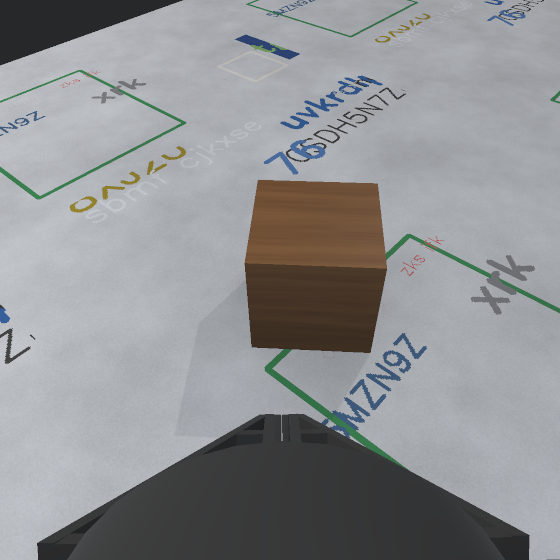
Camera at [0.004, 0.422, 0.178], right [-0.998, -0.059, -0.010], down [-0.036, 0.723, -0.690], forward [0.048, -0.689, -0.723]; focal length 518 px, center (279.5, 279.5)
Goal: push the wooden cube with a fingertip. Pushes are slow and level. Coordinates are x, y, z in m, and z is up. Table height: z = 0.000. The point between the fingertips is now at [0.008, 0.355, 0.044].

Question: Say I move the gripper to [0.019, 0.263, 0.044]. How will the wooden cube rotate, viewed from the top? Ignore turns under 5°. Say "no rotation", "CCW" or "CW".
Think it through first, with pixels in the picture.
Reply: The push goes from [281, 438] to [269, 224].
In the picture, it goes mostly up.
The center of mass is at [314, 266]. Projected to the push's height, it's at [315, 231].
The push's line passes left of the center of mass.
Pushing up, left of the center of mass, turns it clockwise.
Answer: CW

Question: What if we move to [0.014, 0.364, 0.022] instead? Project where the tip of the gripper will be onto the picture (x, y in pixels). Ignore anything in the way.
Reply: [261, 503]

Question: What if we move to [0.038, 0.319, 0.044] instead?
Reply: [198, 331]

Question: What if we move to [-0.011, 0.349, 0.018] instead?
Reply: [343, 462]
